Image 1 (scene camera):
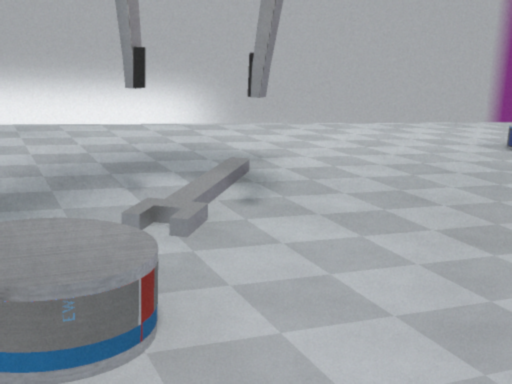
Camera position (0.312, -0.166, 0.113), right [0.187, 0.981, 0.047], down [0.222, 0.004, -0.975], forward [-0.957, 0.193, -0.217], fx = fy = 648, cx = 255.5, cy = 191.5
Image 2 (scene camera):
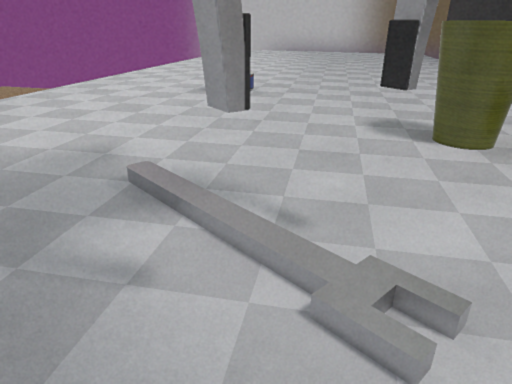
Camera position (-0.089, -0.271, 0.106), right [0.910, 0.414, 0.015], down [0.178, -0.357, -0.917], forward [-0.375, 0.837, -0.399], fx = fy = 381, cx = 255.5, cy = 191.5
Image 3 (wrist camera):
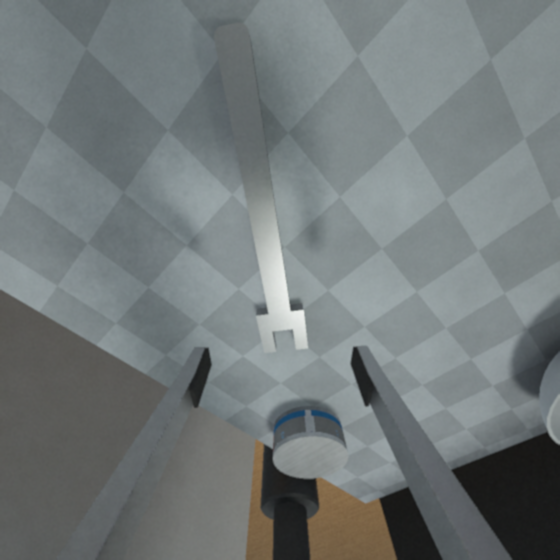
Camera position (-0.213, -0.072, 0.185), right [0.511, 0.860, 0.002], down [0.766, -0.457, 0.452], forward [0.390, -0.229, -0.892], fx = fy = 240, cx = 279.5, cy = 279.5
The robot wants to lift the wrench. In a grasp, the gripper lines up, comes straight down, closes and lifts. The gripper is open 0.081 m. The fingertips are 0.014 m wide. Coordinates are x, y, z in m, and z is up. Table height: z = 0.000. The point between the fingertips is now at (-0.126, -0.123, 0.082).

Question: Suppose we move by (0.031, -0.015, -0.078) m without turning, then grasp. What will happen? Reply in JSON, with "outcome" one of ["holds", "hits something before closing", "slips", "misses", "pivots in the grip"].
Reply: {"outcome": "pivots in the grip"}

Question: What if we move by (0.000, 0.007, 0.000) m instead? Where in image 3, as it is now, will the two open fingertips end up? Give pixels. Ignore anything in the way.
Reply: (220, 351) and (362, 350)

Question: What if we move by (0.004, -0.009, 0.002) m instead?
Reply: (201, 368) and (340, 367)
